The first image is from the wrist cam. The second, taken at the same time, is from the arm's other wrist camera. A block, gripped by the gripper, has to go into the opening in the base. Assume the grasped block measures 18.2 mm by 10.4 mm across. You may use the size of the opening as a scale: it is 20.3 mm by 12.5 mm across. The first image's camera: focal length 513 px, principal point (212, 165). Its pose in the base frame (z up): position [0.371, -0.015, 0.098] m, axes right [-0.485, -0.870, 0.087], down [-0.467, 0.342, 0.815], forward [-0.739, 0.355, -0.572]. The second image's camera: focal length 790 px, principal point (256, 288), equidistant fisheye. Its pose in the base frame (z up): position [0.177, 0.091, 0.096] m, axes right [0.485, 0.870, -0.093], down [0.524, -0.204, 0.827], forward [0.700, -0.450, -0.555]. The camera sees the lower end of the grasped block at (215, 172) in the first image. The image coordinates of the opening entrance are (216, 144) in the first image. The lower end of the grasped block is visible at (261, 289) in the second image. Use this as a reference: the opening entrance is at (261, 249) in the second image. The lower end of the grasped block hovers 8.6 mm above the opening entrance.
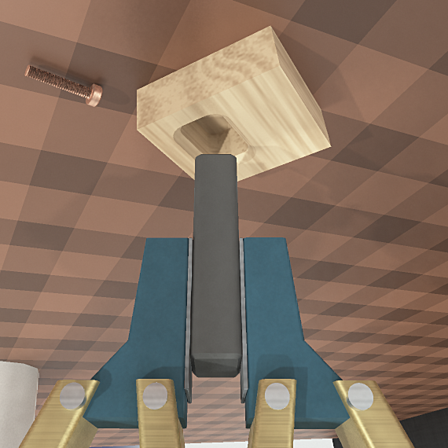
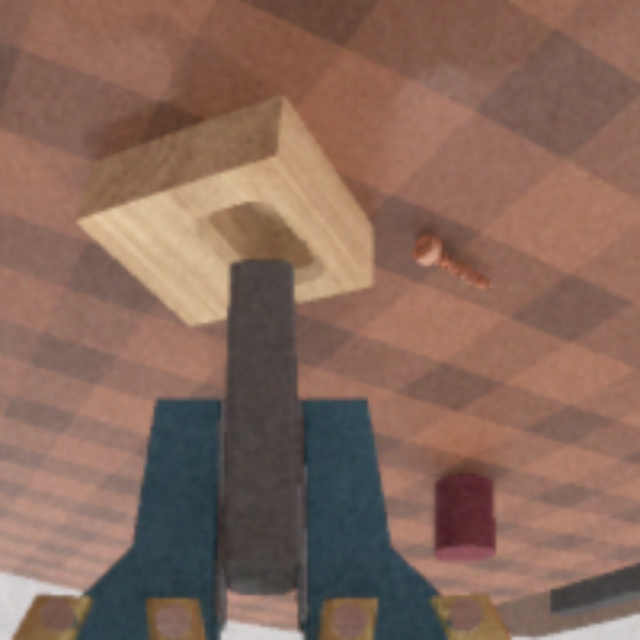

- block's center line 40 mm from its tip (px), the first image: (216, 324)
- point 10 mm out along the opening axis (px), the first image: (219, 175)
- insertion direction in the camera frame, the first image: [-0.09, -0.82, 0.57]
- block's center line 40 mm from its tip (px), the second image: (261, 520)
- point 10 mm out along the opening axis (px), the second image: (255, 297)
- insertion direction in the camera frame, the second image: [0.09, -0.83, 0.55]
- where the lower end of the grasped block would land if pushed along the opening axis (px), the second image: (266, 248)
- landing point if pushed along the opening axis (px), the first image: (213, 146)

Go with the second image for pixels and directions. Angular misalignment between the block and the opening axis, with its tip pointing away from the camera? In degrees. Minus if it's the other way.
1

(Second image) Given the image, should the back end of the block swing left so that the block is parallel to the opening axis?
yes

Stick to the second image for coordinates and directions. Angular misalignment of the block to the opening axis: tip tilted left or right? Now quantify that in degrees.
left, 5 deg

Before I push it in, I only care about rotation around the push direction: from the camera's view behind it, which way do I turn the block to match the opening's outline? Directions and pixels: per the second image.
Counterclockwise

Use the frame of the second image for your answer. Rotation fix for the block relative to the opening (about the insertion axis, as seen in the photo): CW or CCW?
CCW

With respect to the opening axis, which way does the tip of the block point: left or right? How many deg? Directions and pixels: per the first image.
right, 5 deg
